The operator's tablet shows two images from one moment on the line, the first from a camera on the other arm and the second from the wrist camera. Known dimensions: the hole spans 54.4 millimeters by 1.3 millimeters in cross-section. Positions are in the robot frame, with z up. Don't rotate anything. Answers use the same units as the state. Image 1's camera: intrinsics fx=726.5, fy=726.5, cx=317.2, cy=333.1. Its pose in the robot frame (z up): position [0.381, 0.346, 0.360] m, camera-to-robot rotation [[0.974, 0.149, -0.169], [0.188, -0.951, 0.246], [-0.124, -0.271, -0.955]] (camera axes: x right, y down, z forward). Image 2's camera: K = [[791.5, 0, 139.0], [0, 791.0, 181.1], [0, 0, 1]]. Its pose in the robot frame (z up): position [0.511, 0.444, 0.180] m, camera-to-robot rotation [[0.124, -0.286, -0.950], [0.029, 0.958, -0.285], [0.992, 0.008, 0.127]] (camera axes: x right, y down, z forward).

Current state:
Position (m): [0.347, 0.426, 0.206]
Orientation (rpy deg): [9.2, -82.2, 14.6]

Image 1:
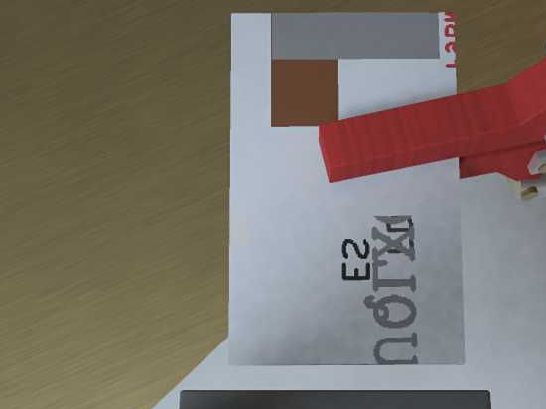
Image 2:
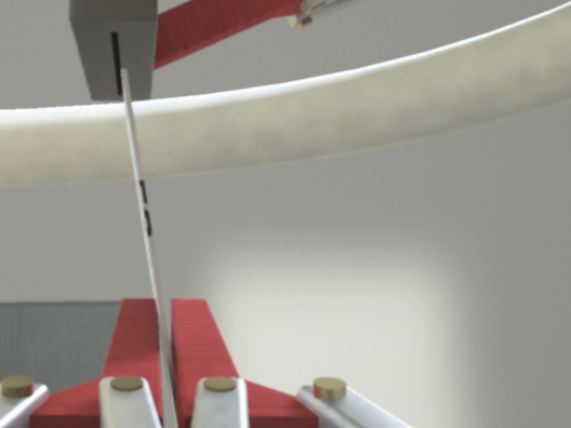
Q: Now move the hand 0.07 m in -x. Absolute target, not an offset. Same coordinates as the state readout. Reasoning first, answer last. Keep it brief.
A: Now at [0.347, 0.426, 0.206]
Move by [-0.070, 0.000, 0.000]
x: 0.347 - 0.070 = 0.277
y: 0.426 + 0.000 = 0.426
z: 0.206 + 0.000 = 0.206
So: [0.277, 0.426, 0.206]
